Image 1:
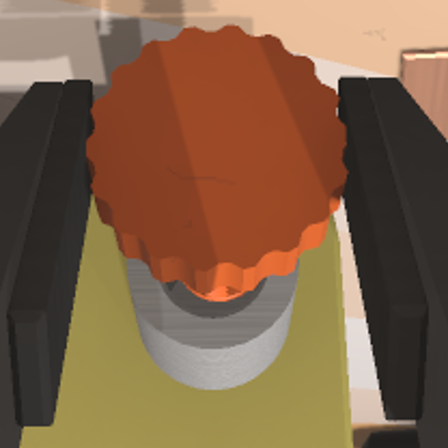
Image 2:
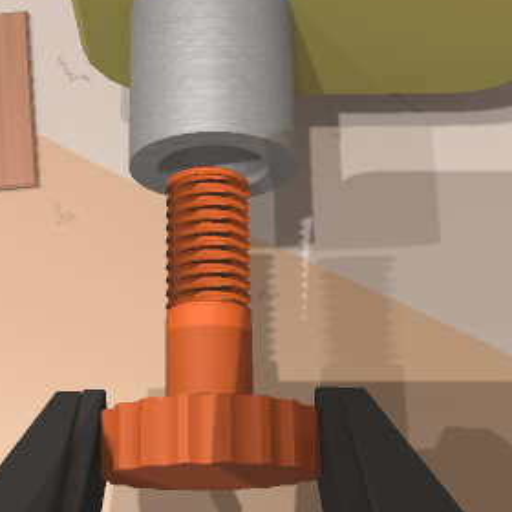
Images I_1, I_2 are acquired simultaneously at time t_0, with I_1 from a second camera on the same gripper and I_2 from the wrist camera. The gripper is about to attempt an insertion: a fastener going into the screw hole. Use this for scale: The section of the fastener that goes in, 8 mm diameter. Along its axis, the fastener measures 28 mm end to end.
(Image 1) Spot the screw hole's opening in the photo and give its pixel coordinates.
[212, 261]
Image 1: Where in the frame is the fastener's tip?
[218, 260]
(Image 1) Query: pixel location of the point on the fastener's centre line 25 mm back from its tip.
[217, 155]
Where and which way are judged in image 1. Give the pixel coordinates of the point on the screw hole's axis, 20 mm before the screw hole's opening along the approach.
[211, 182]
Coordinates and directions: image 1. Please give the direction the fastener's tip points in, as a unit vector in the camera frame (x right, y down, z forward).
[0.00, 0.52, 0.86]
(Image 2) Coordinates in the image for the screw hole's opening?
[212, 168]
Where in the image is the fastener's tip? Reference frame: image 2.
[207, 182]
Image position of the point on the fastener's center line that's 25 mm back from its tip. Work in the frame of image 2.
[210, 447]
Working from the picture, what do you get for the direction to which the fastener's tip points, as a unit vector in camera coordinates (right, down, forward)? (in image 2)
[-0.01, -0.96, 0.30]
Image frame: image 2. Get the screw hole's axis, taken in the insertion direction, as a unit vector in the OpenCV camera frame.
[-0.01, -0.95, 0.30]
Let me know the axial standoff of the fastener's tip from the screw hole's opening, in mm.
1.6 mm
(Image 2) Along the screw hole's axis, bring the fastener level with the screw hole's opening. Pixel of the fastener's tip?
[207, 167]
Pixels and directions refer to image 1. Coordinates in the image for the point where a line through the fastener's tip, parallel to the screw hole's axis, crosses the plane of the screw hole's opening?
[218, 265]
